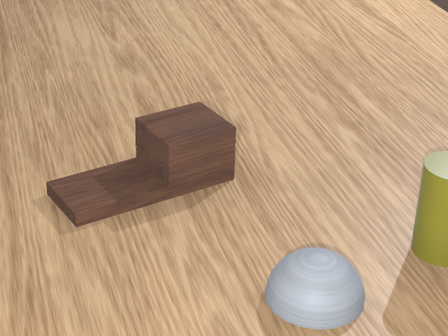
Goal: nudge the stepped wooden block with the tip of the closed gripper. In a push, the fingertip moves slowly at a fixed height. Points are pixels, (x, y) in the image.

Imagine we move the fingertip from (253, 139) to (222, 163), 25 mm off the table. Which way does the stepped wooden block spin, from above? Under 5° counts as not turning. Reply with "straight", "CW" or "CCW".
CW
